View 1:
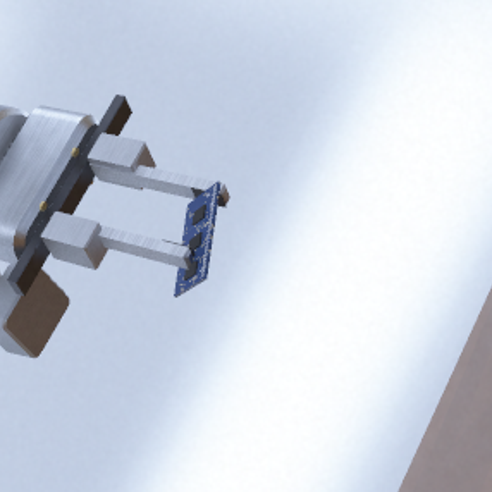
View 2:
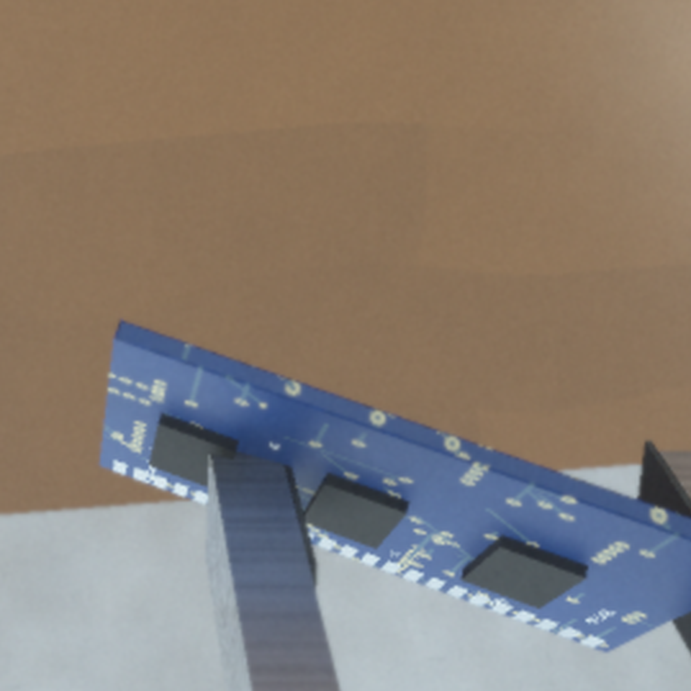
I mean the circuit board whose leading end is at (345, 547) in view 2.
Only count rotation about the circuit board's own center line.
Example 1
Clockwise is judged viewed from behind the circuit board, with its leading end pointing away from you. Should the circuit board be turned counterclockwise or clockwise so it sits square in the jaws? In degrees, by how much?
Counterclockwise, 20°
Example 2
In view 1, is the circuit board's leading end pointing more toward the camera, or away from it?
Toward
